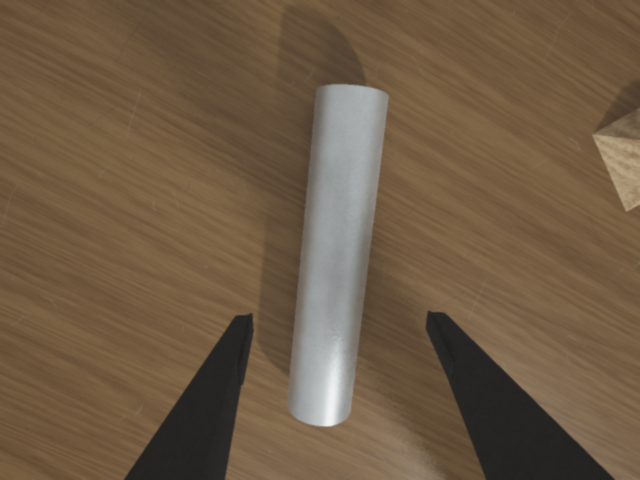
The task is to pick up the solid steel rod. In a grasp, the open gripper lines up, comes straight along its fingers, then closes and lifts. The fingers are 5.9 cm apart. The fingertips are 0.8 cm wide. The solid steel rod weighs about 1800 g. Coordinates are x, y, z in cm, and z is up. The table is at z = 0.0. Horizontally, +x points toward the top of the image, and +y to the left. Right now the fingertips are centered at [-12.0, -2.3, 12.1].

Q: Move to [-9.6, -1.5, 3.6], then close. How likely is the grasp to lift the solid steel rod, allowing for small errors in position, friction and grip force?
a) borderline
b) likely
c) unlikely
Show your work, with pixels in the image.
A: Open fingertips: [257, 223] and [366, 222]
Their height above the table: 3.6 cm
Way in: clear.
The fingers overlap it by 0.5 cm from their tips.
They meet a corner or a slope.
That's too steep for friction to hold.
Answer: c
